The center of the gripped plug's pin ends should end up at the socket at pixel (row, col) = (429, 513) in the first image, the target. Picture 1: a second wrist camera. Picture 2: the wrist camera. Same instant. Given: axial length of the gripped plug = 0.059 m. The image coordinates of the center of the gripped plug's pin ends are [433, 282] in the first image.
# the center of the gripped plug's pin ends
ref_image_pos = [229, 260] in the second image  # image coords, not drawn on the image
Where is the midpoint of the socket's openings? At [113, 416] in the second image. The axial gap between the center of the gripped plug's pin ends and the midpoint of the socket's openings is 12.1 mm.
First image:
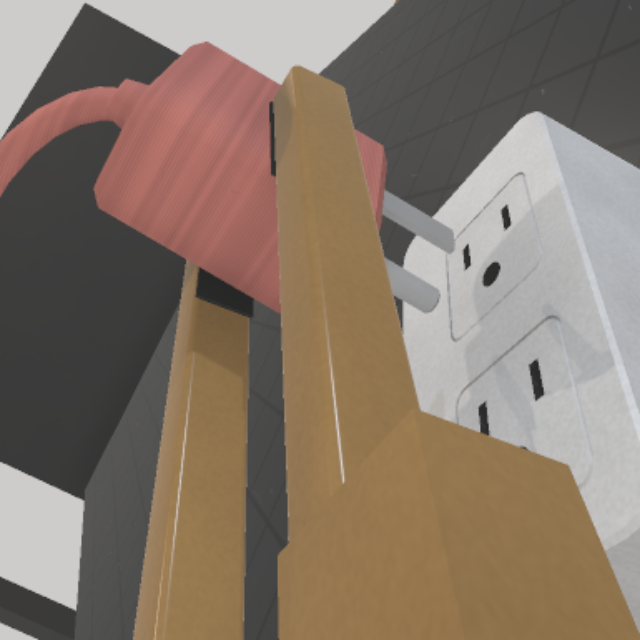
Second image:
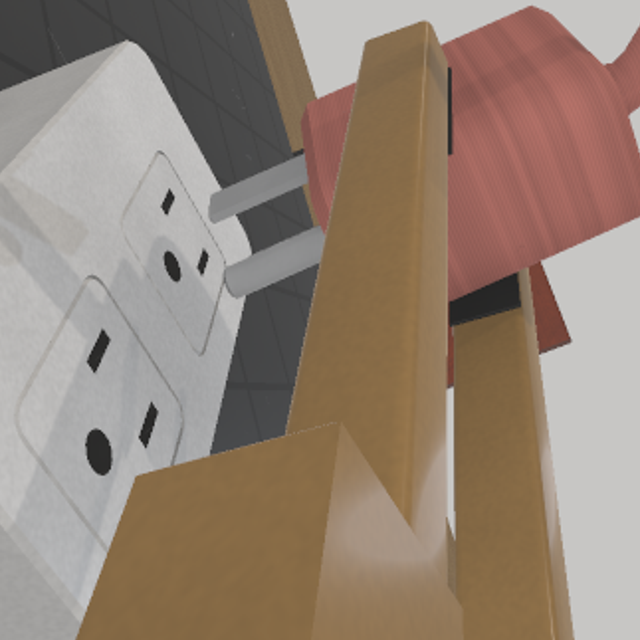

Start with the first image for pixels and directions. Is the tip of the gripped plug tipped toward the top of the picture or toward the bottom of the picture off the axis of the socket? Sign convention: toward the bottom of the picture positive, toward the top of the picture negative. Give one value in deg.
3
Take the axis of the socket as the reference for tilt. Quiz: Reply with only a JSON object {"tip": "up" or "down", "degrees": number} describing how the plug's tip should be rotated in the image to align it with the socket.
{"tip": "up", "degrees": 3}
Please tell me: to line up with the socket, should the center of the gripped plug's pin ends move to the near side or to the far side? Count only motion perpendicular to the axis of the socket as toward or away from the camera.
Near side
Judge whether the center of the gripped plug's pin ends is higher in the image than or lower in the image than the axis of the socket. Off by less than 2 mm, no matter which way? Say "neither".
Higher
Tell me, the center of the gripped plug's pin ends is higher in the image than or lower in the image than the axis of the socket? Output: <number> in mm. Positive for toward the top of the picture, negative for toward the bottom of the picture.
14.9
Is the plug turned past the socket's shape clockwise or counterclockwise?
counterclockwise
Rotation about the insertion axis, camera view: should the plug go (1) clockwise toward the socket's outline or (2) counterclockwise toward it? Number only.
1
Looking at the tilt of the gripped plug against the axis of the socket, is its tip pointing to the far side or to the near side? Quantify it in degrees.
Near side, 4°
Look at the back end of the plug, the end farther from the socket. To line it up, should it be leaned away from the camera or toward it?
Toward it
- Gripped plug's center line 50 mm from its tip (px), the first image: [191, 140]
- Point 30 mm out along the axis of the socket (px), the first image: [339, 340]
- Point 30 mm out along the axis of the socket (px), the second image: [342, 329]
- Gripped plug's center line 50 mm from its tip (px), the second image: [538, 124]
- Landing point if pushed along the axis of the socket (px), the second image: [154, 289]
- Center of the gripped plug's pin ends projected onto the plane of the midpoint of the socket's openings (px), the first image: [490, 313]
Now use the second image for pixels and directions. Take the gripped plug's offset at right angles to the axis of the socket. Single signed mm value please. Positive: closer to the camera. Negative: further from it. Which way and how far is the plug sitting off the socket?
-21.4
